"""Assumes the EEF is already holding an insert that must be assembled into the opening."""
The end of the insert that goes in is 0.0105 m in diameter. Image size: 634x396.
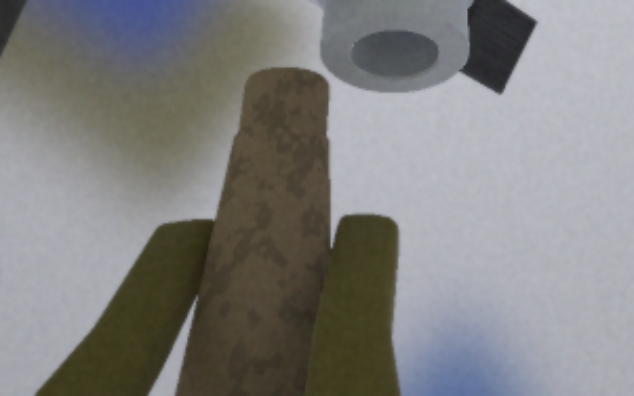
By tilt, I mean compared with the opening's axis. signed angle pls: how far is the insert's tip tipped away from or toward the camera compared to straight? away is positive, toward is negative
-7°
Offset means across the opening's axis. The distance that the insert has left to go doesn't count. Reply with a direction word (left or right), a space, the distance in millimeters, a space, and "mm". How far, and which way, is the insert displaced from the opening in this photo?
left 13 mm
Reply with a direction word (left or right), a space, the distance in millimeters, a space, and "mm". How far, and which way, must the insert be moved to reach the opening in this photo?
right 13 mm
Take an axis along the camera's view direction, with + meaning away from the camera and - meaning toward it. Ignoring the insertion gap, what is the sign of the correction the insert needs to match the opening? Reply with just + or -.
-
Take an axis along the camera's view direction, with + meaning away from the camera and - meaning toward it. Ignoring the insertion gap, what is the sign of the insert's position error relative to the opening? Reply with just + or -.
+
